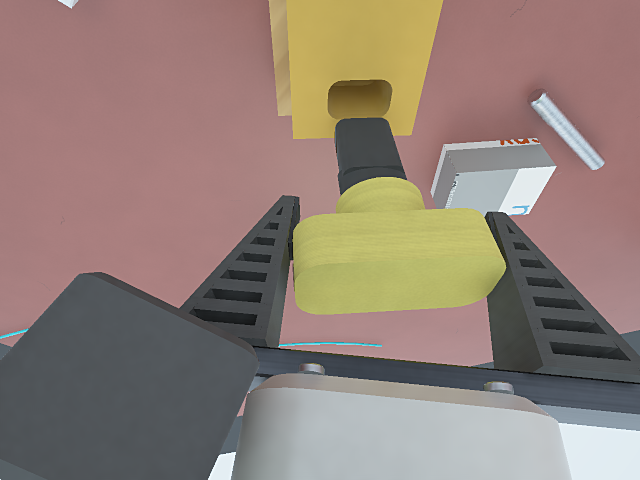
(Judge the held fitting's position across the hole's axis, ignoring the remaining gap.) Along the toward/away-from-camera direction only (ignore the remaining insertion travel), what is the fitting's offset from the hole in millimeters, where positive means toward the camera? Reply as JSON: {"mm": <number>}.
{"mm": -10.6}
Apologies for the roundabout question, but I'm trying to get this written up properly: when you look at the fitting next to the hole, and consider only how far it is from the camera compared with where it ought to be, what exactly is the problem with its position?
It's too far from the camera
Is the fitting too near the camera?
No
